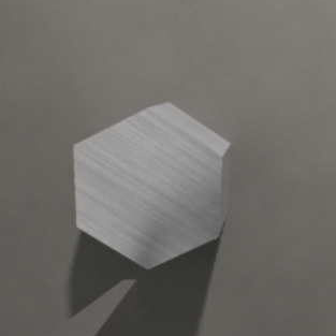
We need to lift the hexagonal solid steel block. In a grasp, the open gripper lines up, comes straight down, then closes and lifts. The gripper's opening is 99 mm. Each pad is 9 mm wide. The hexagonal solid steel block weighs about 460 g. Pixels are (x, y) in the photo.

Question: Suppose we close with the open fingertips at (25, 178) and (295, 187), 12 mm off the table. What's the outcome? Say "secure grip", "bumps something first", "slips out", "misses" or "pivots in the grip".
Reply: secure grip
